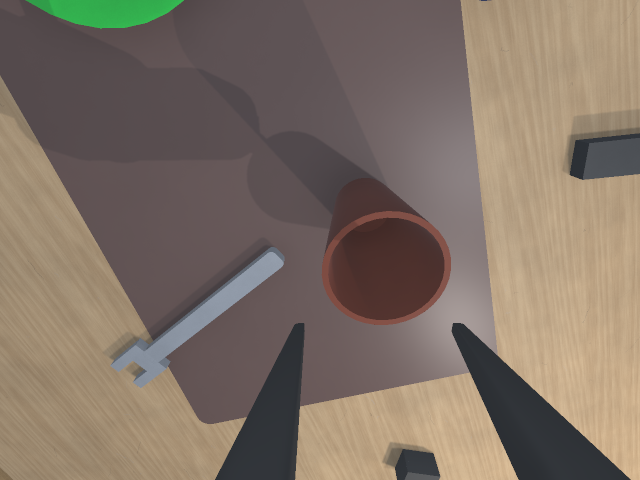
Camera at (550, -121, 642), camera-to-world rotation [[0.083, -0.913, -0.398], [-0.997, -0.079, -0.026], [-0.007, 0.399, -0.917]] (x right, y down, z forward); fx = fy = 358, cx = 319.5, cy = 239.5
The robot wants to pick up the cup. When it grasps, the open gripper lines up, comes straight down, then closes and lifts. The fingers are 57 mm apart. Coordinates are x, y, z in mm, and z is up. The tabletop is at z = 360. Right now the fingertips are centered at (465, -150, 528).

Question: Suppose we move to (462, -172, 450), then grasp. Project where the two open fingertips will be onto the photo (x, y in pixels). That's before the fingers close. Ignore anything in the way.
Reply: (347, 253) and (444, 253)

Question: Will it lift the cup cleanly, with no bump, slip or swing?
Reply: Yes.

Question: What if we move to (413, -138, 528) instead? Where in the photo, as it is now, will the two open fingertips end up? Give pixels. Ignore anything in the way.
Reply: (268, 421) and (396, 421)

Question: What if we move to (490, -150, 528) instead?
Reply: (309, 272) and (467, 272)
